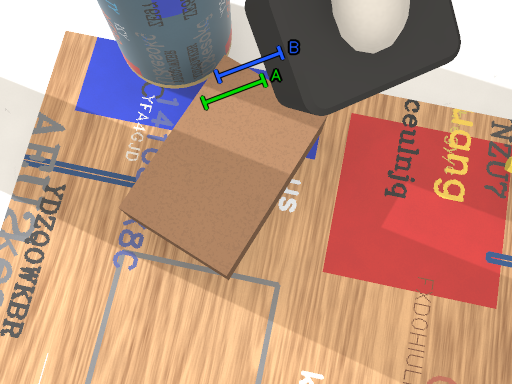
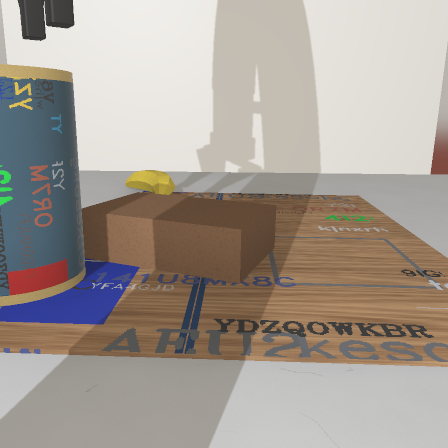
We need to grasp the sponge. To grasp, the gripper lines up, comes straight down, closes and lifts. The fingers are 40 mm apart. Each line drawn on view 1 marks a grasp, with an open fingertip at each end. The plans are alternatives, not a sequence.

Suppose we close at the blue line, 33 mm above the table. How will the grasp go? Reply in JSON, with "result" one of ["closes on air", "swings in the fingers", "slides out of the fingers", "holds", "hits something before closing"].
{"result": "closes on air"}

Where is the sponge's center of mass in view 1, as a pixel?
(226, 167)

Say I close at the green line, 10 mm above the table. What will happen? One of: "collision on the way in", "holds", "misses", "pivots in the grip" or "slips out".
collision on the way in
